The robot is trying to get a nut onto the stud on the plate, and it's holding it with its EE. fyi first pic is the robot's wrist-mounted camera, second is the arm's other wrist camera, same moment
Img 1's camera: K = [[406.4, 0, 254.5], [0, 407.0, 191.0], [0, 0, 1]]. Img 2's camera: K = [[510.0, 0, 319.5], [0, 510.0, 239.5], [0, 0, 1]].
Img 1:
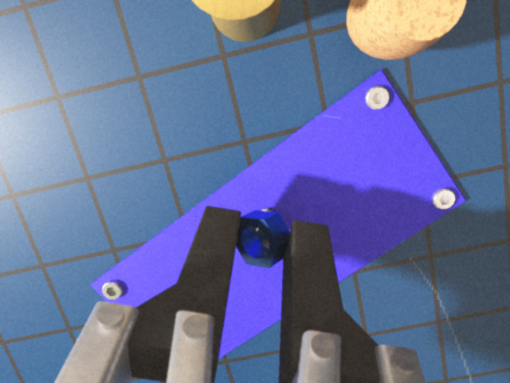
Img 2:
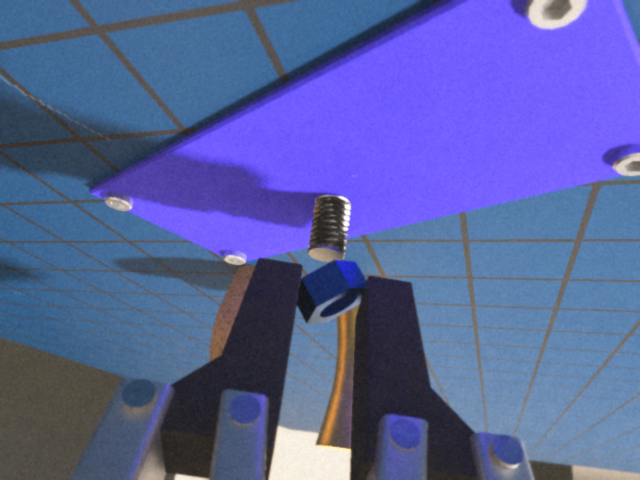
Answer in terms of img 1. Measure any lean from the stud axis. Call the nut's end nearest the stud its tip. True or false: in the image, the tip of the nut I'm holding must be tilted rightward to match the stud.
False
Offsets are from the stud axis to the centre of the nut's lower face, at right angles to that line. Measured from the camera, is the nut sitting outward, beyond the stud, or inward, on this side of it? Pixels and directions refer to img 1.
Inward
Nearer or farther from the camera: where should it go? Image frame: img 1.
farther
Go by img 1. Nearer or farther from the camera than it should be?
nearer
